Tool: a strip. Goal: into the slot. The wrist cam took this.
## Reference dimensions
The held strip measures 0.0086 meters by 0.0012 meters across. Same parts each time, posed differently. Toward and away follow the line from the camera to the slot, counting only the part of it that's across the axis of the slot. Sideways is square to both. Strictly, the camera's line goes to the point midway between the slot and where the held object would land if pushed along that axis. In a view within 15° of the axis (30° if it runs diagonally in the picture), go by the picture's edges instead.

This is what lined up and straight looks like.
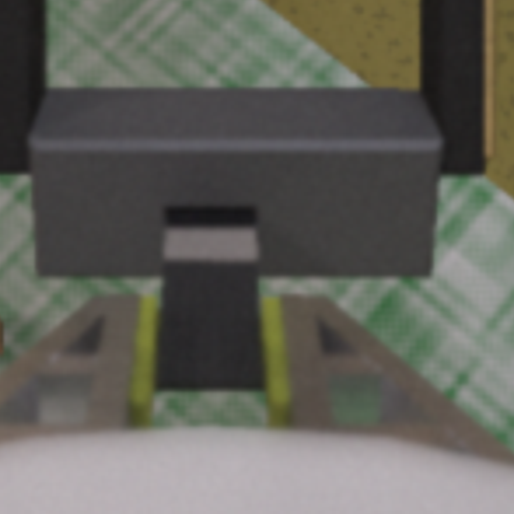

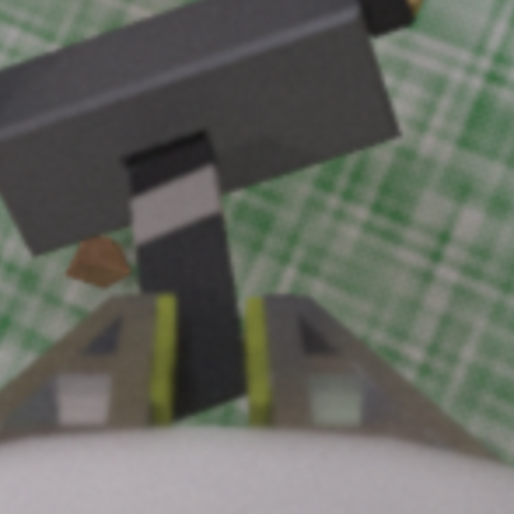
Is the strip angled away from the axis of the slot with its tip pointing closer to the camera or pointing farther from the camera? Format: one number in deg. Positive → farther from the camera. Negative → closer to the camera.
-12
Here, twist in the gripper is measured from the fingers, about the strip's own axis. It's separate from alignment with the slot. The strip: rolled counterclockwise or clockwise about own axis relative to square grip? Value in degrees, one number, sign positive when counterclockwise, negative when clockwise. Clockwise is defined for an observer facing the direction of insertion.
+26
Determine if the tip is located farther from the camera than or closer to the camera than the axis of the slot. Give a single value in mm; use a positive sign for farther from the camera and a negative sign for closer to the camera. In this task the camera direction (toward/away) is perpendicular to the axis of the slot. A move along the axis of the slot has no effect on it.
-1
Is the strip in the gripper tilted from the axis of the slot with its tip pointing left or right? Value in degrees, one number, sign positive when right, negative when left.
-4
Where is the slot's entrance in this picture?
(166, 152)
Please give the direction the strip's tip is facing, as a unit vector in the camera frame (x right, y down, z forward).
[-0.11, -0.63, 0.76]

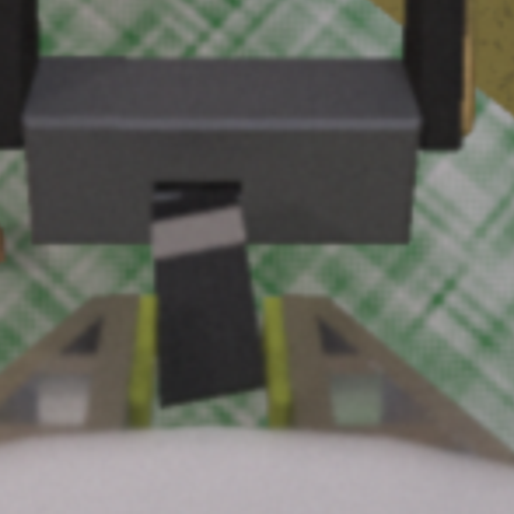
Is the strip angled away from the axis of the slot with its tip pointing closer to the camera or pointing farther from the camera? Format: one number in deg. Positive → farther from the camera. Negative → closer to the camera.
+1
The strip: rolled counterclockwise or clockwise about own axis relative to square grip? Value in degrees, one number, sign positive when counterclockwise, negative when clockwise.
+11
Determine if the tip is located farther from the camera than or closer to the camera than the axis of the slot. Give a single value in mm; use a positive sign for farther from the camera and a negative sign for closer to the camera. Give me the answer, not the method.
-2
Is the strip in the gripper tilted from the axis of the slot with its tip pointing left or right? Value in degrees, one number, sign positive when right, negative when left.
-4
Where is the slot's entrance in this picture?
(198, 189)
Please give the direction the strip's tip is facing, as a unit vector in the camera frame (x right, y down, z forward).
[-0.07, -0.45, 0.89]

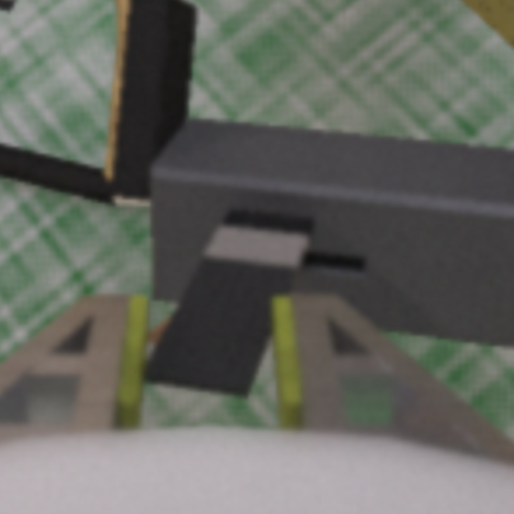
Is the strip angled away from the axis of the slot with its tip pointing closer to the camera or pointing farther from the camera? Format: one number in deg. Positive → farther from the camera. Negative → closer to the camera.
-1
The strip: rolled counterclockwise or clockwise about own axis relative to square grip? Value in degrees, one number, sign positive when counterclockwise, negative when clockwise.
0
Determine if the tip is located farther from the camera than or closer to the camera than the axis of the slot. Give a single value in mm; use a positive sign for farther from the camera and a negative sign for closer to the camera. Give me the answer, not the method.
-3
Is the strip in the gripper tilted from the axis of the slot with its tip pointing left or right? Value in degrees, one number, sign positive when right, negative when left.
-1
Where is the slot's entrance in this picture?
(319, 261)
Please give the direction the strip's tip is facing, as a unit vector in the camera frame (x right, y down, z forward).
[0.24, -0.36, 0.90]
